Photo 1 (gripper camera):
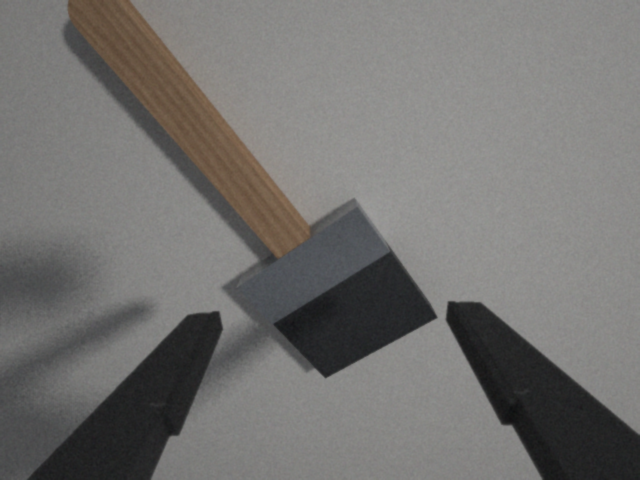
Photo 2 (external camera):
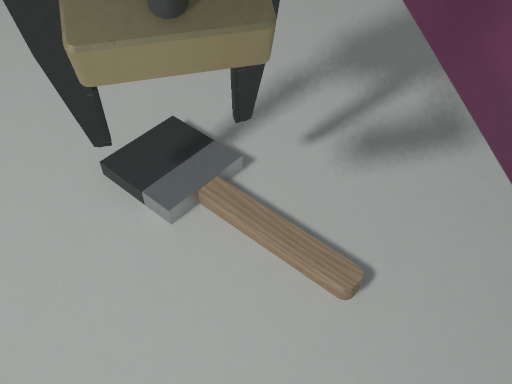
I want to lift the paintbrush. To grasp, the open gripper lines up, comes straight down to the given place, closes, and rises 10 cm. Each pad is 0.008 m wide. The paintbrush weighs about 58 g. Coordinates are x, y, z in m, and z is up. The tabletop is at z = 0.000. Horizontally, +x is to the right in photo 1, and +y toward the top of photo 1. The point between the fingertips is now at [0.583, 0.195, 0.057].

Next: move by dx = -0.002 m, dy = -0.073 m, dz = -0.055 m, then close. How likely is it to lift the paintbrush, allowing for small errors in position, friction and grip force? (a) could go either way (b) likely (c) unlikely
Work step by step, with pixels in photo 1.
Open fingertips: [259, 366] and [389, 361]
Their height above the table: 0.002 m
Way in: clear.
The fingers overlap it by 0.010 m from their tips.
They only catch its edge, so the first finger pushes it aside.
Answer: c

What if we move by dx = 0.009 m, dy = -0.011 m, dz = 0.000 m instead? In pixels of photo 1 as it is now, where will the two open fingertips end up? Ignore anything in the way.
[251, 345] and [468, 336]

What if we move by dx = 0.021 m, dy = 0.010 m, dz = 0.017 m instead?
[276, 327] and [549, 316]

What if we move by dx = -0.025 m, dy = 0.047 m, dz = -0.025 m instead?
[150, 160] and [366, 148]

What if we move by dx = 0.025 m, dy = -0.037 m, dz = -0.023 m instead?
[304, 357] and [474, 350]

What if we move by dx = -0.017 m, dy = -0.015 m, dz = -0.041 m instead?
[212, 290] and [372, 283]

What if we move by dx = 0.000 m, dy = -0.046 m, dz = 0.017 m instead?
[223, 461] and [441, 455]
